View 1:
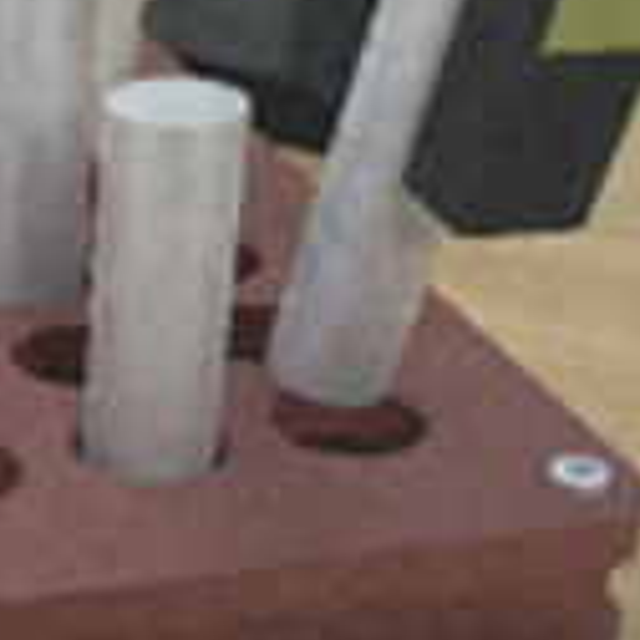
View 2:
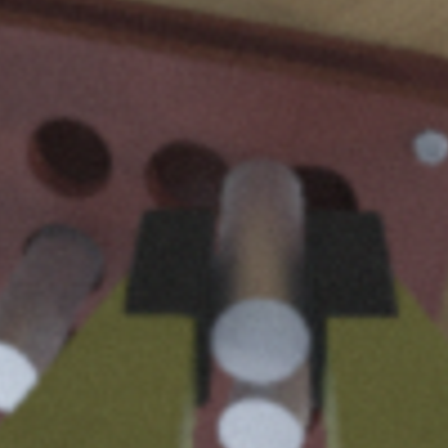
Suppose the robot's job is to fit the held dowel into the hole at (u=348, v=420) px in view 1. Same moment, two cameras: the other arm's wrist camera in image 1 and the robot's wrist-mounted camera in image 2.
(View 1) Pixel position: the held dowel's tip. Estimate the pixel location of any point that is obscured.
(326,369)

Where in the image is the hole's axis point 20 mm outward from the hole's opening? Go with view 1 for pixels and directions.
(381,177)

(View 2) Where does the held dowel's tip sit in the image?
(261,194)

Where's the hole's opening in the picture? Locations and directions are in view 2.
(312,206)

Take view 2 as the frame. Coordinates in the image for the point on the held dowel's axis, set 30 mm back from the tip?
(260,304)

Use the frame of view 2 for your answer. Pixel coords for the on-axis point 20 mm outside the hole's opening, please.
(287,289)

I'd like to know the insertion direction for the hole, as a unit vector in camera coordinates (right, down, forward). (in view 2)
[0.16, -0.44, 0.88]

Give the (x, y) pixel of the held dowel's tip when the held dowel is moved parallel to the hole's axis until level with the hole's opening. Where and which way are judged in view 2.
(263,190)

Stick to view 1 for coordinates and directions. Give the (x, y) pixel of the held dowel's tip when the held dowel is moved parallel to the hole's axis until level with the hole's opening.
(325,382)

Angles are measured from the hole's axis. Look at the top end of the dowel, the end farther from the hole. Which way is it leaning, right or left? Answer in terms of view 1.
Right

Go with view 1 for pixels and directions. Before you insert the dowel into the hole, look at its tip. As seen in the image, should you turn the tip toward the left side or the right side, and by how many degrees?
The right side, 10 degrees

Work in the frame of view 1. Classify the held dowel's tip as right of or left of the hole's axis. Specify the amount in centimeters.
left, 0.2 cm

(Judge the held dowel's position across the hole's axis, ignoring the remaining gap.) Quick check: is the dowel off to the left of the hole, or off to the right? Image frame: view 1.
It's off to the left.

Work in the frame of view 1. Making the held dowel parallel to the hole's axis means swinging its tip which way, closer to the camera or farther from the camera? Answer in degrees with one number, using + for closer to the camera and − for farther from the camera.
5

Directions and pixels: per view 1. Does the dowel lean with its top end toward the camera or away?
toward

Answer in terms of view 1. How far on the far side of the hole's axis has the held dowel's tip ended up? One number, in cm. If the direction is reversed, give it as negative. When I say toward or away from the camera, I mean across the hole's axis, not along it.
0.6

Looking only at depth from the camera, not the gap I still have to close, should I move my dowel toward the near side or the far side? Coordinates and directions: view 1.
Toward the near side.
